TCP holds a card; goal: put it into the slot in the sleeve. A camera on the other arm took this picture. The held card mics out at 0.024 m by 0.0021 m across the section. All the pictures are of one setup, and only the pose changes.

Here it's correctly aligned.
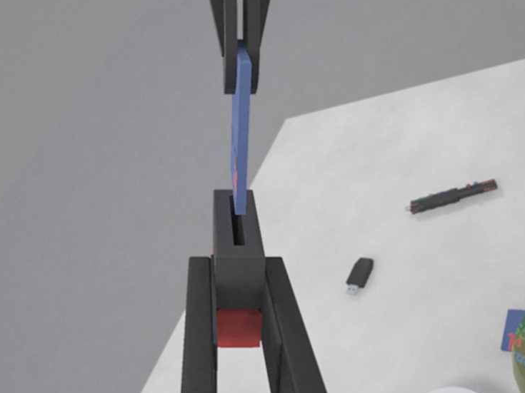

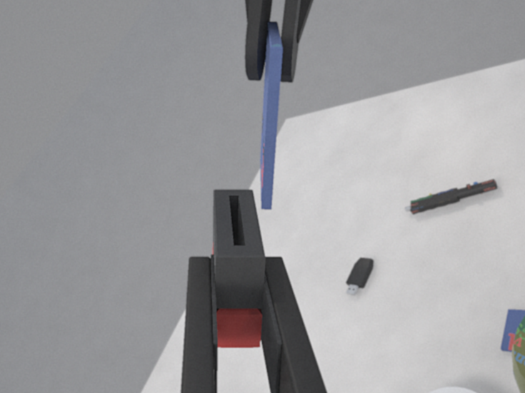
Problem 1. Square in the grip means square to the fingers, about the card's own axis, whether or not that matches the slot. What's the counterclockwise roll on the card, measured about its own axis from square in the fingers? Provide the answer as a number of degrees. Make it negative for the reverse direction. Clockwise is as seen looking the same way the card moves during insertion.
+9
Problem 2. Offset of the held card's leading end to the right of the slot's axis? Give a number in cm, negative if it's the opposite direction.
+0.62
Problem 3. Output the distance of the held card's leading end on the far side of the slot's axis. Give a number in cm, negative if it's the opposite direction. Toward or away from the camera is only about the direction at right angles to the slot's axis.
-0.50
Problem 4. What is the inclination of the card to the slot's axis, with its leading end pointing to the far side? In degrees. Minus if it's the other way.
+1
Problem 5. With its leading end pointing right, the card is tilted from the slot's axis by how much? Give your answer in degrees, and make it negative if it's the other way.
0
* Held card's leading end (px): (265, 183)
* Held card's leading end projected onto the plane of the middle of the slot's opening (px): (262, 230)

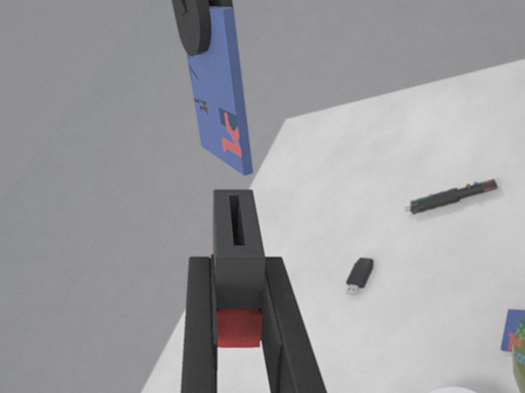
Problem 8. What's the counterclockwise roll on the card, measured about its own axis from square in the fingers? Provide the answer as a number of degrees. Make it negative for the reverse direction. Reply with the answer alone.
0
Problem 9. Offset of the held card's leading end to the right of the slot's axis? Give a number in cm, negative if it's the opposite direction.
-0.29
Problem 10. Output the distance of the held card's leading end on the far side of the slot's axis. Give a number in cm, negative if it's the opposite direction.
-0.28
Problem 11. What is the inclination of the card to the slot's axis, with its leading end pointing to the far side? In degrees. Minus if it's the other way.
-3
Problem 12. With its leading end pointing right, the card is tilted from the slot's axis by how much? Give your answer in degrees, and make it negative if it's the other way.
+9
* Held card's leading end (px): (225, 159)
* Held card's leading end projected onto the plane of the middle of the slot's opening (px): (223, 224)

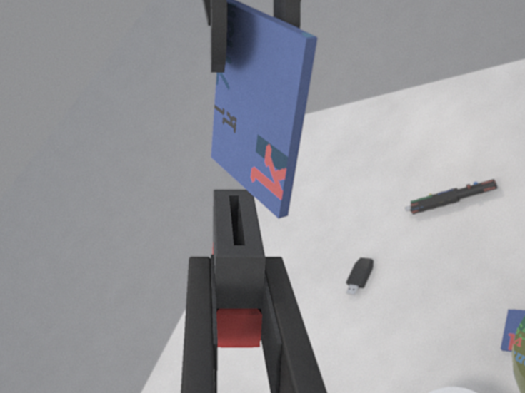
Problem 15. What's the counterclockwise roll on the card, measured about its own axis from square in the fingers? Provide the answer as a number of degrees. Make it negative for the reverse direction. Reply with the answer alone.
+29
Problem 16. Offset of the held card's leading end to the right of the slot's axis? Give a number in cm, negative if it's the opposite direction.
+0.19
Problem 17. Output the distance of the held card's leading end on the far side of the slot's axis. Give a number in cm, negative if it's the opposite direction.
-1.85
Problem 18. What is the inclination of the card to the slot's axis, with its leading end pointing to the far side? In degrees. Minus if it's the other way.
+6
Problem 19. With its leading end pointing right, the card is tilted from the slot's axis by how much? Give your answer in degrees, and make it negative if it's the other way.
-3
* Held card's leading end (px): (246, 185)
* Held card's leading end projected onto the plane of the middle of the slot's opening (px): (243, 262)

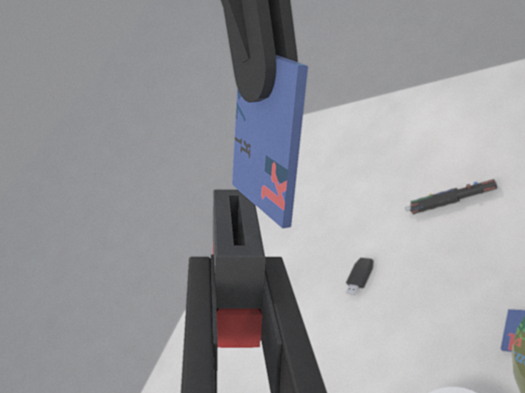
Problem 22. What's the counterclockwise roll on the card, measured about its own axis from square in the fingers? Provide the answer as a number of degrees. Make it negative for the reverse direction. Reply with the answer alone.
0
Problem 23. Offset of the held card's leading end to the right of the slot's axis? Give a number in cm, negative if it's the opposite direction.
+0.50
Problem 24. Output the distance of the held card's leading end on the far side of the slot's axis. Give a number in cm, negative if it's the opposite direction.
-0.75
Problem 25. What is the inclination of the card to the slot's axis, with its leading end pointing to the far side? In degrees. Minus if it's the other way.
-3
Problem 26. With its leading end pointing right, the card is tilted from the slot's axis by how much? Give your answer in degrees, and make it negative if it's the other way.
-1
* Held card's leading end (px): (259, 204)
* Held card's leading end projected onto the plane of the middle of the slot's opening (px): (257, 235)

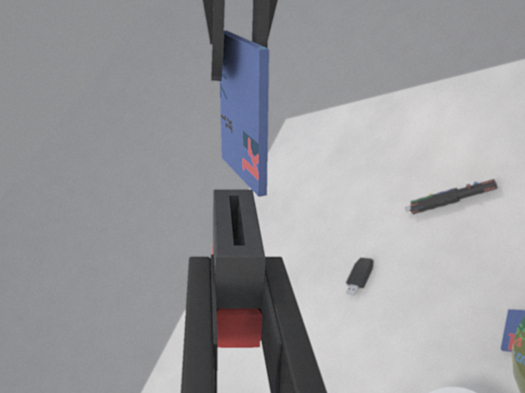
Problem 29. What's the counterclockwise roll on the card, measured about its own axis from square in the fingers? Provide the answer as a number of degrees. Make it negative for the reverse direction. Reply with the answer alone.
+19
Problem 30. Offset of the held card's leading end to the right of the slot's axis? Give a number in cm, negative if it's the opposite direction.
+0.11
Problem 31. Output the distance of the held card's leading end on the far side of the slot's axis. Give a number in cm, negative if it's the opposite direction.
+0.55
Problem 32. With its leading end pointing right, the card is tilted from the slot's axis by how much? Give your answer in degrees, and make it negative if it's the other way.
+2
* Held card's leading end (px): (242, 175)
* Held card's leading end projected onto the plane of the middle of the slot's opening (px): (241, 207)
